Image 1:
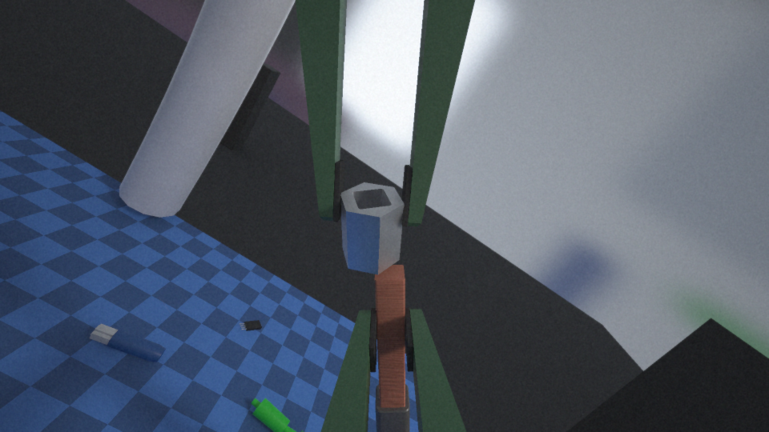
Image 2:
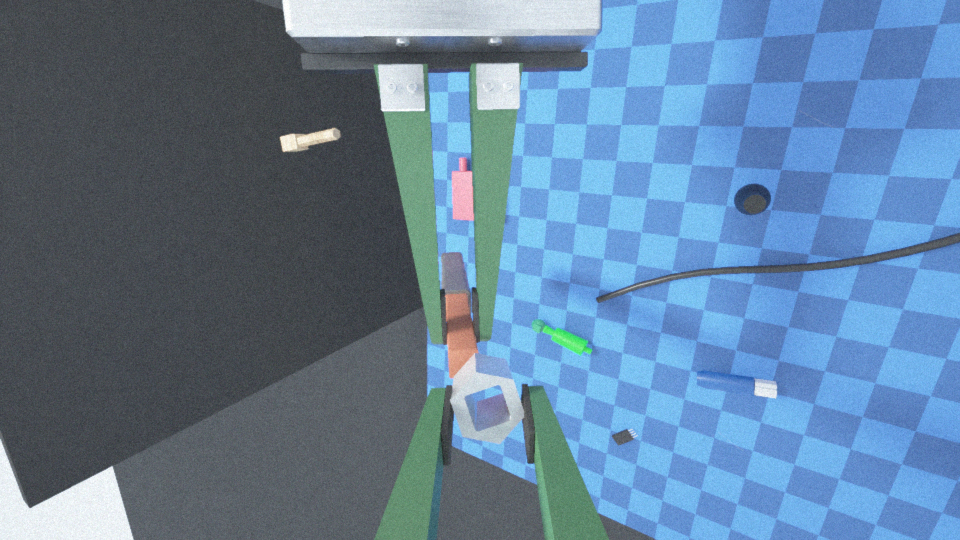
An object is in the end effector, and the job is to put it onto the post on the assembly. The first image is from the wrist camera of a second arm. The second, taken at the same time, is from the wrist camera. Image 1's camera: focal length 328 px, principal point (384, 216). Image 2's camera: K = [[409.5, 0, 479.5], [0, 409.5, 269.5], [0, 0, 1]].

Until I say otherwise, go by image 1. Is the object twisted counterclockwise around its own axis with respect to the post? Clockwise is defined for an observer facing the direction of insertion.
Yes
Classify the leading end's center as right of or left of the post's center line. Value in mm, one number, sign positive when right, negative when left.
-8.1
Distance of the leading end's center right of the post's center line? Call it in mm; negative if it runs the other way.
-8.1
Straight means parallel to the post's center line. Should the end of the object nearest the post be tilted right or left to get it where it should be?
right
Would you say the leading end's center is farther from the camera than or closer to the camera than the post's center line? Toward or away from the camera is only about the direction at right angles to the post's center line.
Farther
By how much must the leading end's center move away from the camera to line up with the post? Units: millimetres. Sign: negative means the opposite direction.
-6.1
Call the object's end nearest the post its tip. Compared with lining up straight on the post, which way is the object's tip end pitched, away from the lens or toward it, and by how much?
Away from the lens, 15°
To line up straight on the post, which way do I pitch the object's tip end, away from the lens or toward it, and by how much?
Toward the lens, 15°
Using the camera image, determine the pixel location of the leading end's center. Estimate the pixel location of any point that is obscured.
(370, 254)
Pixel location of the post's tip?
(389, 272)
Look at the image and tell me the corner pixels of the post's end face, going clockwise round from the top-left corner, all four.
(375, 265), (403, 264), (404, 279), (374, 280)
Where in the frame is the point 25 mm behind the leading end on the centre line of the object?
(371, 208)
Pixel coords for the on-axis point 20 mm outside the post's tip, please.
(388, 230)
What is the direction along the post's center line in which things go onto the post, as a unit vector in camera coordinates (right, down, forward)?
[0.02, 0.93, 0.35]
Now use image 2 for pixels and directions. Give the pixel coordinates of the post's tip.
(463, 364)
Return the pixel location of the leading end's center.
(485, 382)
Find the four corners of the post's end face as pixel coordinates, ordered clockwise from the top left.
(447, 351), (478, 349), (479, 376), (449, 378)
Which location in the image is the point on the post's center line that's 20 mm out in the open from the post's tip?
(466, 390)
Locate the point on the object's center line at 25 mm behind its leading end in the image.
(487, 403)
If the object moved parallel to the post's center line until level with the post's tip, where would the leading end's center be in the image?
(483, 375)
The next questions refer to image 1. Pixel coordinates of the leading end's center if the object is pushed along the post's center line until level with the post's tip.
(371, 266)
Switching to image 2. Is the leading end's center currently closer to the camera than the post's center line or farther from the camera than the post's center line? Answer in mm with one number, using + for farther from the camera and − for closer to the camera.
6.7
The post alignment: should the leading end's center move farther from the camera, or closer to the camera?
Closer
